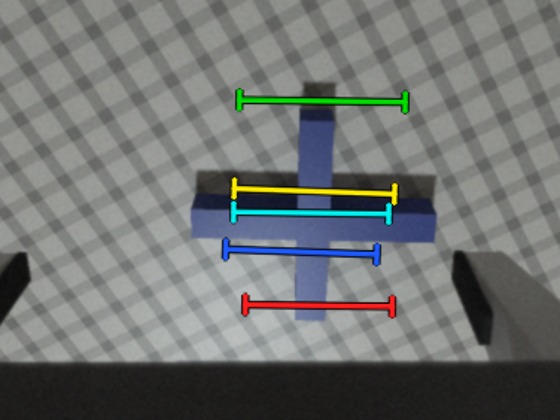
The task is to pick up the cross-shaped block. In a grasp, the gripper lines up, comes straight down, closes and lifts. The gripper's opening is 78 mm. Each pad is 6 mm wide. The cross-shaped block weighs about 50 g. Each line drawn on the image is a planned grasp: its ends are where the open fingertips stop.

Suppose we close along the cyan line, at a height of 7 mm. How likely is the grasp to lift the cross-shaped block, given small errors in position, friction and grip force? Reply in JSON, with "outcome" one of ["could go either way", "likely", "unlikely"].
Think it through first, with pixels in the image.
Open fingertips: [233, 211] and [388, 214]
Way in: a finger hits the cross-shaped block at [228, 216].
Answer: {"outcome": "unlikely"}
